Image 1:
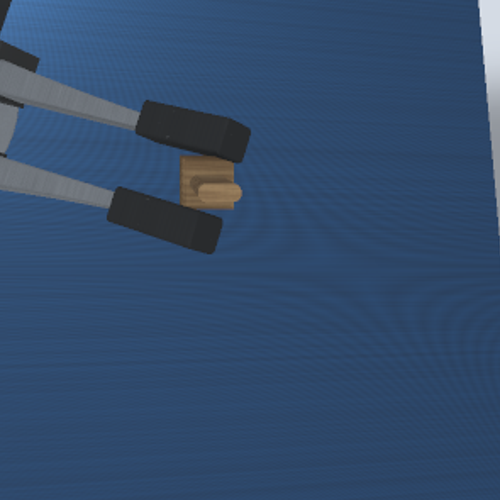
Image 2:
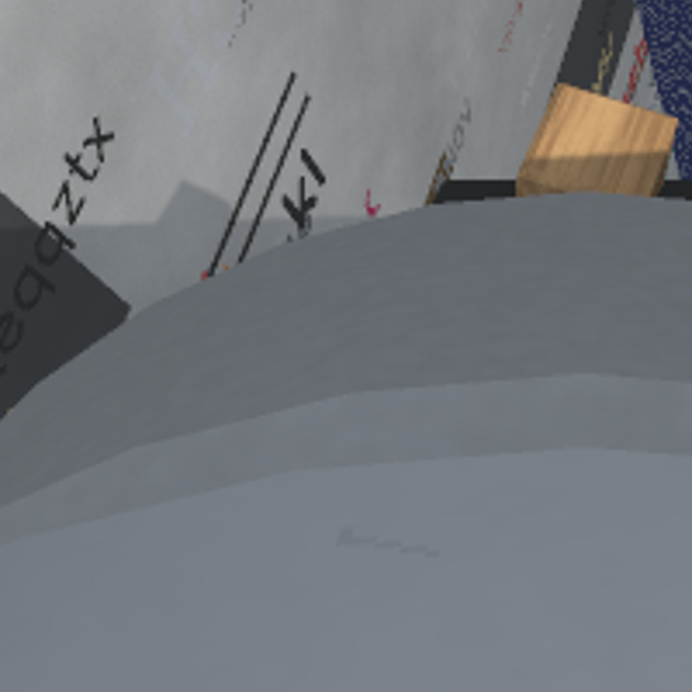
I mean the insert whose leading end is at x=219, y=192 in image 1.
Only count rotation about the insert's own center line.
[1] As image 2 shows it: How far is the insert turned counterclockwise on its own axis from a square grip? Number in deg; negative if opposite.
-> -18
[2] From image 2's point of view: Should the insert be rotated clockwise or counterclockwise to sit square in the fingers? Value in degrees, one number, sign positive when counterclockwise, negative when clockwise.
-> 18
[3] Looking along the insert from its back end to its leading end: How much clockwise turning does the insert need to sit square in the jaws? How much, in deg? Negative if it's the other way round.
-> -18
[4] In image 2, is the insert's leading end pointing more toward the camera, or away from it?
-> Away
